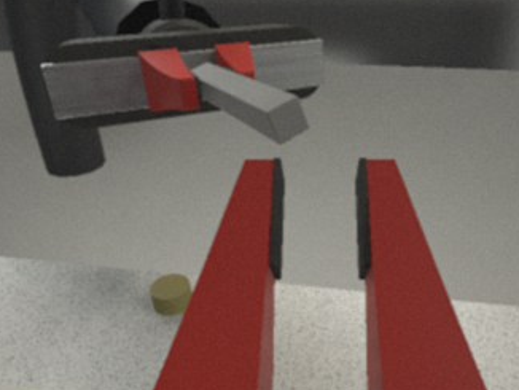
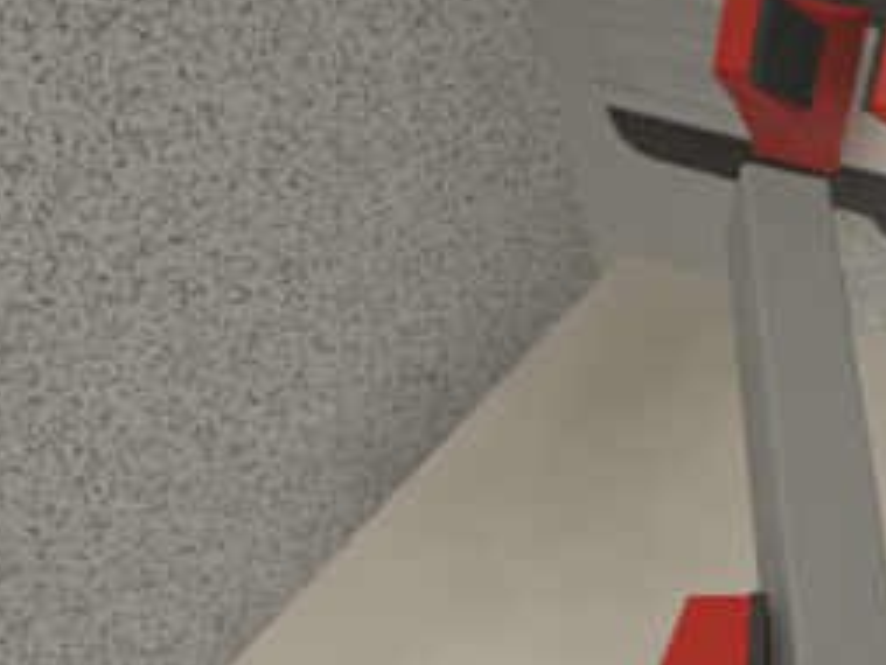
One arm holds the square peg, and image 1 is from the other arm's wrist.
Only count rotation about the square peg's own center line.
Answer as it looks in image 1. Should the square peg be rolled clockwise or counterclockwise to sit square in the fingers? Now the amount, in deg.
18.1° clockwise

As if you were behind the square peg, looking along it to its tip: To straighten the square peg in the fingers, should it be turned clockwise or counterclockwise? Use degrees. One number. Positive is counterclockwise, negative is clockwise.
18.1

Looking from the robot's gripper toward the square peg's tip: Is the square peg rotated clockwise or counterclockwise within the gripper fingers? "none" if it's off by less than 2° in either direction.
Clockwise

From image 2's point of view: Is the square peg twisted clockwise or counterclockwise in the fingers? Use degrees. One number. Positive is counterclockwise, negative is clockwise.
-18.1
